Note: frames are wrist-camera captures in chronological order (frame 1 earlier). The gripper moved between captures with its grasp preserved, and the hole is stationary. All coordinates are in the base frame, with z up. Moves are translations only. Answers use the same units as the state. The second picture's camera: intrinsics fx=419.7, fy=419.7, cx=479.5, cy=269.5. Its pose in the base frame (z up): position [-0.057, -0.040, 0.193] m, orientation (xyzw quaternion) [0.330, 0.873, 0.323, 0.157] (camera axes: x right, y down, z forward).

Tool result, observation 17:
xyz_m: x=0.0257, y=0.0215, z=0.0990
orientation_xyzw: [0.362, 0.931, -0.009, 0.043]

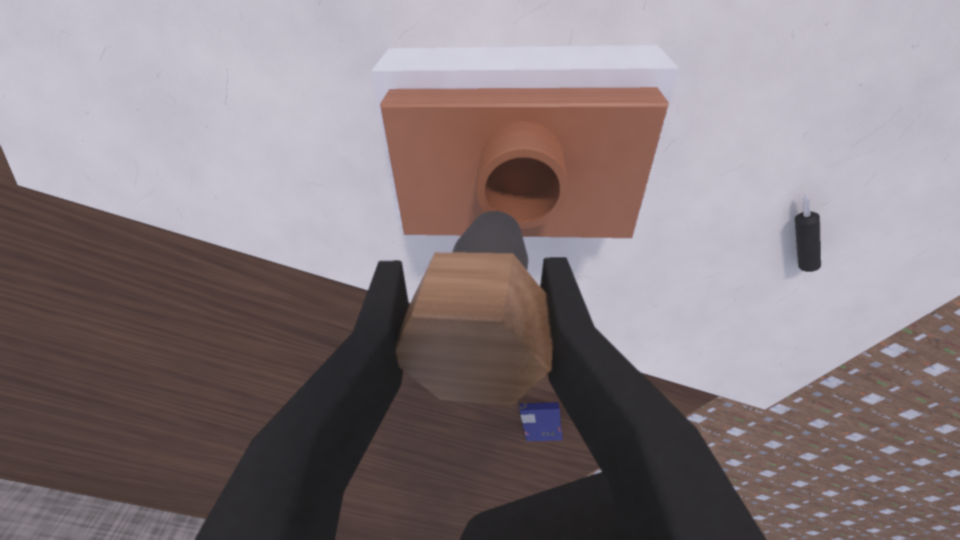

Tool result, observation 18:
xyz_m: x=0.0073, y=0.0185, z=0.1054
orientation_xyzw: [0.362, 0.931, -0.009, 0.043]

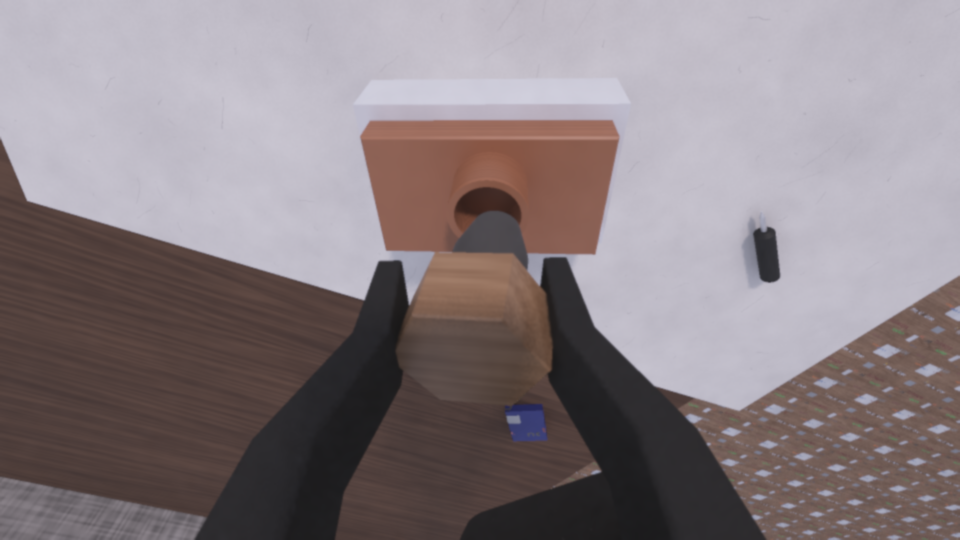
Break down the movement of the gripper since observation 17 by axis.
x=-0.0184, y=-0.0030, z=0.0064
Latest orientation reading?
[0.362, 0.931, -0.009, 0.043]
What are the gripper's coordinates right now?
x=0.0073, y=0.0185, z=0.1054
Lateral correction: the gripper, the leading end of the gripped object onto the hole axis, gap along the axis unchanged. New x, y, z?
x=0.0114, y=0.0178, z=0.1054
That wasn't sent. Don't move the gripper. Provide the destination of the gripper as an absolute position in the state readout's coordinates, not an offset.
x=0.0073, y=0.0185, z=0.1054
